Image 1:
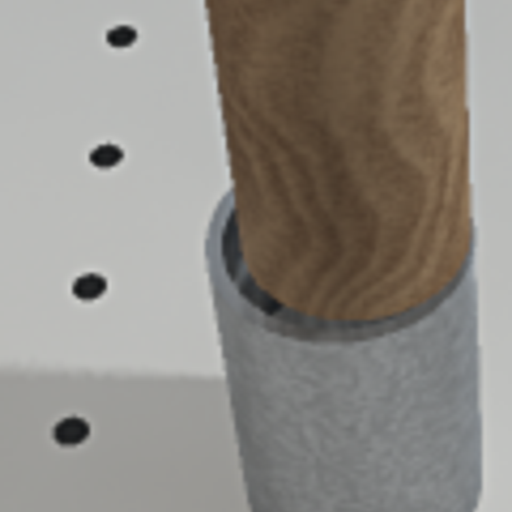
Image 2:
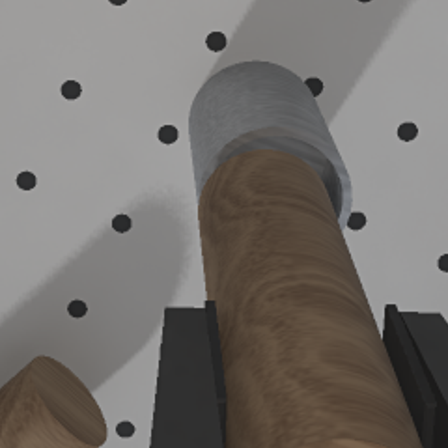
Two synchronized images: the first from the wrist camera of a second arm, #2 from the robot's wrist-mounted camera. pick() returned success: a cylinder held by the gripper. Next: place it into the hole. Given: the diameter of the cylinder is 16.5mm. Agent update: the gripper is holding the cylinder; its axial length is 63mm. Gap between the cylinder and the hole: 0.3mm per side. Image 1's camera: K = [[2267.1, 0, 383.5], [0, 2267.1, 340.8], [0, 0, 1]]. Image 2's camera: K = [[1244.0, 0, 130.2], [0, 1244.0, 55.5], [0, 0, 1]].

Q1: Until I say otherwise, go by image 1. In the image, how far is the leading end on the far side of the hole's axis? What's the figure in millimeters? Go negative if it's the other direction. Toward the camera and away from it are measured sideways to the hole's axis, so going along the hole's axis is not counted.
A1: -1.3

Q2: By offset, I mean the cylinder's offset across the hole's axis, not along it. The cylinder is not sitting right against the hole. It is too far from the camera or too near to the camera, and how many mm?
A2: Too near to the camera, by 1.3 mm.

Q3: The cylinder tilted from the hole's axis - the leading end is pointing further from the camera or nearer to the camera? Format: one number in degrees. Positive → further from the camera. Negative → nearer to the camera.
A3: 0
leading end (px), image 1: (355, 231)
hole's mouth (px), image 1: (339, 238)
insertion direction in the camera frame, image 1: [0.05, 0.63, 0.78]
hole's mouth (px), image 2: (274, 199)
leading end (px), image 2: (263, 211)
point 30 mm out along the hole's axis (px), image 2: (305, 311)
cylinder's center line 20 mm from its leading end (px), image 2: (280, 283)
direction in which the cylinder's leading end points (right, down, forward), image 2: [0.01, -0.28, 0.96]
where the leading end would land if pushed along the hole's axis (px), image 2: (262, 204)
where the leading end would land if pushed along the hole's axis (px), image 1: (357, 250)
